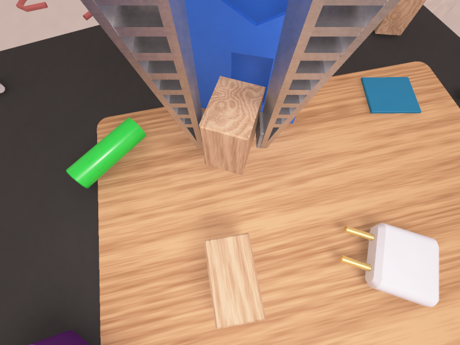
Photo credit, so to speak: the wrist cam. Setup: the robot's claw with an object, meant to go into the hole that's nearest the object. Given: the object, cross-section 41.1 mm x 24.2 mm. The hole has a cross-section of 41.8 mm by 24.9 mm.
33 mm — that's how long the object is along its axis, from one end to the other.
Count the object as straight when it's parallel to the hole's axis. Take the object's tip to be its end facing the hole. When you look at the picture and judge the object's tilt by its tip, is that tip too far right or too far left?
The tip is too far right.

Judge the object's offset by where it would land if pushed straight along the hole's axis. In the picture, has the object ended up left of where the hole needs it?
Yes

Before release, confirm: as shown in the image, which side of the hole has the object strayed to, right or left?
Left

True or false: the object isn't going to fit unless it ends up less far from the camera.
False

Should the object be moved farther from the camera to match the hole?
Yes

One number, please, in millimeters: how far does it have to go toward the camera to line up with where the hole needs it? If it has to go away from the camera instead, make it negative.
-8 mm
